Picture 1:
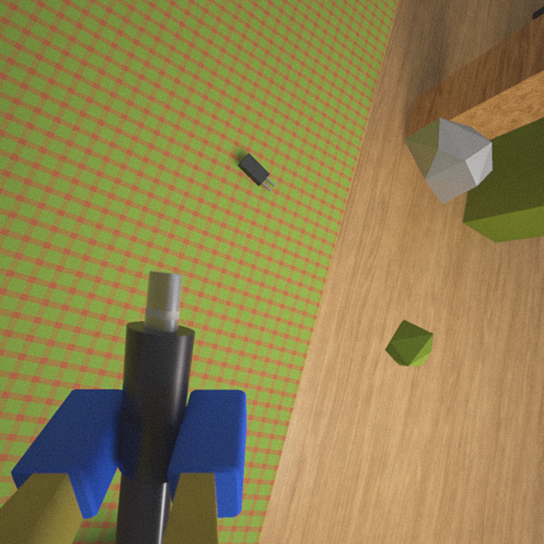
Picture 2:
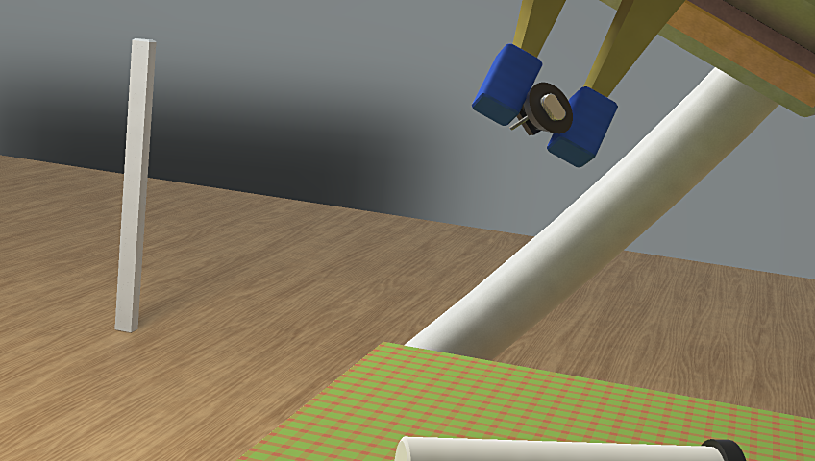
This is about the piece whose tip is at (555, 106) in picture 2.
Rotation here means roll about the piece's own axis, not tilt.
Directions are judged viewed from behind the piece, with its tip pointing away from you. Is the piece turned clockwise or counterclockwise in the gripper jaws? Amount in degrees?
Counterclockwise, 28°
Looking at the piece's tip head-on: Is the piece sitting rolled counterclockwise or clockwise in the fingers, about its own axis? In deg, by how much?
Clockwise, 28°
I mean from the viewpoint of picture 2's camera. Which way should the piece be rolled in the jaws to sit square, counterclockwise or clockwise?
Counterclockwise
